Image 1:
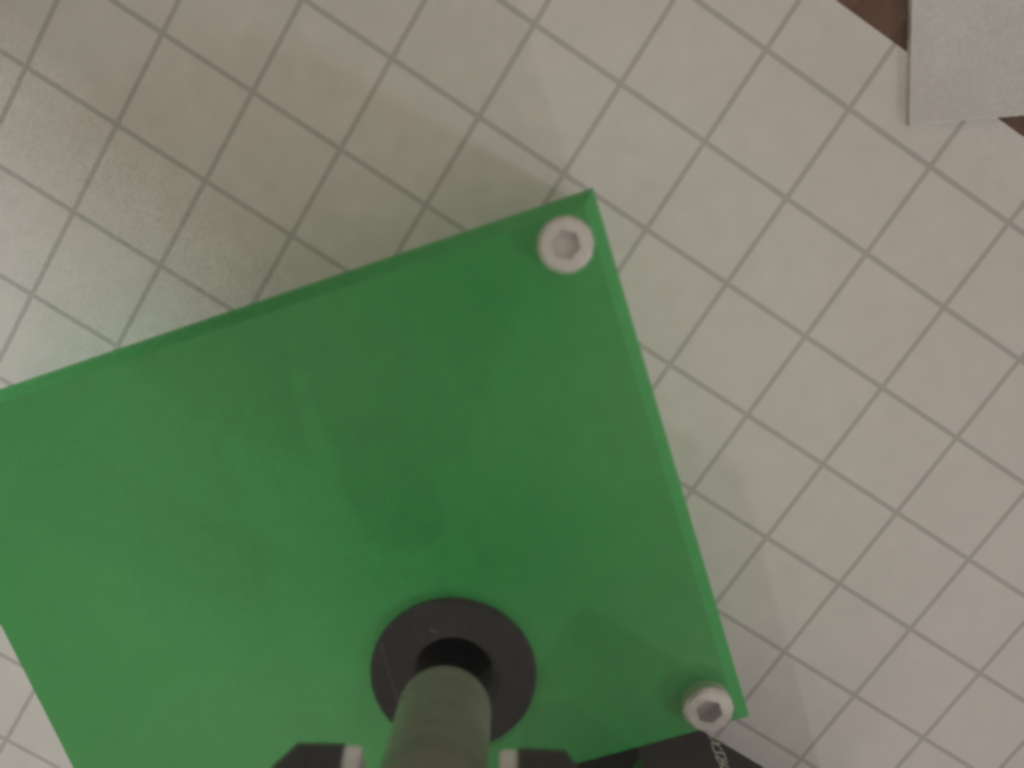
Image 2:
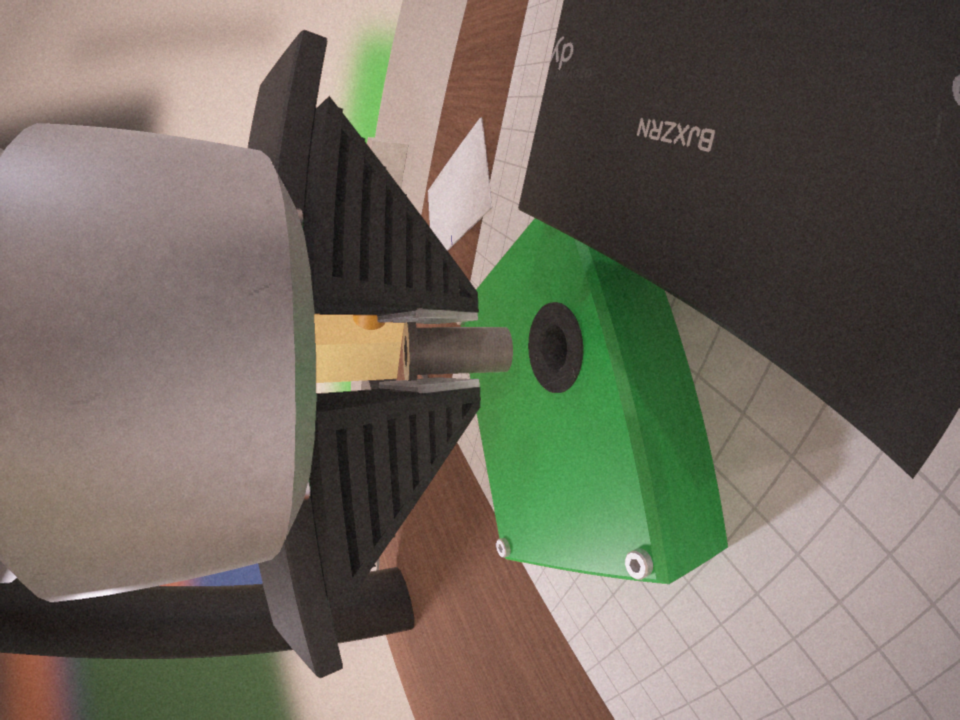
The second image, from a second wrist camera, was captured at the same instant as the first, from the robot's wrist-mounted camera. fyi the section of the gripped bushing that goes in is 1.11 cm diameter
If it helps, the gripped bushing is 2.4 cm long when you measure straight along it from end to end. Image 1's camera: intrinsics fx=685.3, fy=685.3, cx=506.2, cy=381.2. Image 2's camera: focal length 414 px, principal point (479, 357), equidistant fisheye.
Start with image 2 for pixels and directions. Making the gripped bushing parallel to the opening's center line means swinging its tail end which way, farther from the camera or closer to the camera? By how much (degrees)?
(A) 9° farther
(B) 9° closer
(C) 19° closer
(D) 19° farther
B
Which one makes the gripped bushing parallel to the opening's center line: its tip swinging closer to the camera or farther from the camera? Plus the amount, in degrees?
Farther, 9°
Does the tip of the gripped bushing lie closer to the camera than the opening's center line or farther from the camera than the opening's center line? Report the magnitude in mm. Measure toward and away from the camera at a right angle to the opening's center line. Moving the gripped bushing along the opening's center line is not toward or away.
Farther, 3.4 mm
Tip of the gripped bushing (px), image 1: (444, 711)
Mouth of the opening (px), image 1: (452, 678)
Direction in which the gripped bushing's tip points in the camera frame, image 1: [0.00, -0.03, 1.00]
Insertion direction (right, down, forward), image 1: [0.02, -0.19, 0.98]
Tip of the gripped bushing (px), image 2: (505, 349)
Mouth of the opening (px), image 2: (551, 347)
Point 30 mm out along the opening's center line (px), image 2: (438, 352)
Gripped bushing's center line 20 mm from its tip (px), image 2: (424, 351)
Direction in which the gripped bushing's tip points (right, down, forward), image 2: [0.96, -0.02, 0.27]
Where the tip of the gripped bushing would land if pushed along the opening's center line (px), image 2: (543, 347)
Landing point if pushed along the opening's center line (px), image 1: (453, 655)
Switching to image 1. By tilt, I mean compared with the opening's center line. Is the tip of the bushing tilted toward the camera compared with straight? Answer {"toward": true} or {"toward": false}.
{"toward": false}
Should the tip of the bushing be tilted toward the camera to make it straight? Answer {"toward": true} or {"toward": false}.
{"toward": true}
